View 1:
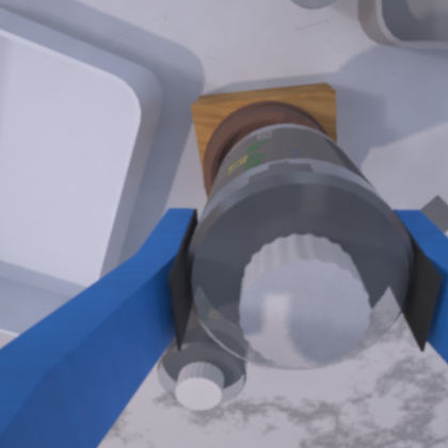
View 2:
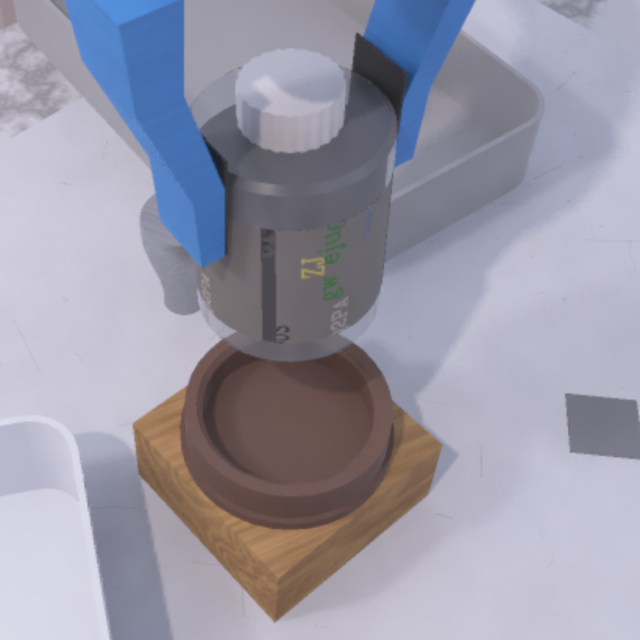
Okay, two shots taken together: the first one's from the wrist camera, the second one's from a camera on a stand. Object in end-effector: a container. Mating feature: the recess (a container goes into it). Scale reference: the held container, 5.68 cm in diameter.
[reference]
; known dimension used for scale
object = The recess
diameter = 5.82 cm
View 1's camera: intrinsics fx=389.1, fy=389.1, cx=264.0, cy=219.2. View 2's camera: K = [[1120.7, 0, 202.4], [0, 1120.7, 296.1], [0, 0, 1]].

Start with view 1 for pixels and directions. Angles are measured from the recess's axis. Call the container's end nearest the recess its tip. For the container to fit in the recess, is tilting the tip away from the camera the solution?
No
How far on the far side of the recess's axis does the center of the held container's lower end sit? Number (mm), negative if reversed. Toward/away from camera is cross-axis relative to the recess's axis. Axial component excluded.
-9.9
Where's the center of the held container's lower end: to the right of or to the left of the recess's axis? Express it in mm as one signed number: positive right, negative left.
6.5
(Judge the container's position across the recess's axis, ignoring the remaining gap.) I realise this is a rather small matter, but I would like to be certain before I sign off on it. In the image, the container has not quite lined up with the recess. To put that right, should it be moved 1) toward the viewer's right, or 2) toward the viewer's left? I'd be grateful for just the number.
2
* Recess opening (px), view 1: [270, 179]
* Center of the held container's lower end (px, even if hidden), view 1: [285, 193]
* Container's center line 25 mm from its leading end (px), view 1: [288, 216]
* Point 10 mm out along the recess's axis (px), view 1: [270, 186]
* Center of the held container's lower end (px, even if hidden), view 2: [288, 294]
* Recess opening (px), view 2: [288, 403]
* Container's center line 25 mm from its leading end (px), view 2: [289, 238]
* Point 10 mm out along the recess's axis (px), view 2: [289, 387]
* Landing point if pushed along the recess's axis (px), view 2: [283, 375]
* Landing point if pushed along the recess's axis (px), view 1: [280, 160]
